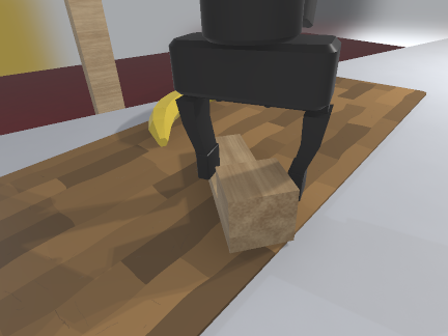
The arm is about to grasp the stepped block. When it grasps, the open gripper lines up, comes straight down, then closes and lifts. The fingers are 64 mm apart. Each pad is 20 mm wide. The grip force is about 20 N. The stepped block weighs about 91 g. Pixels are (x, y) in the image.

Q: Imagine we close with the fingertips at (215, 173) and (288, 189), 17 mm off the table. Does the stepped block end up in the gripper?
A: No
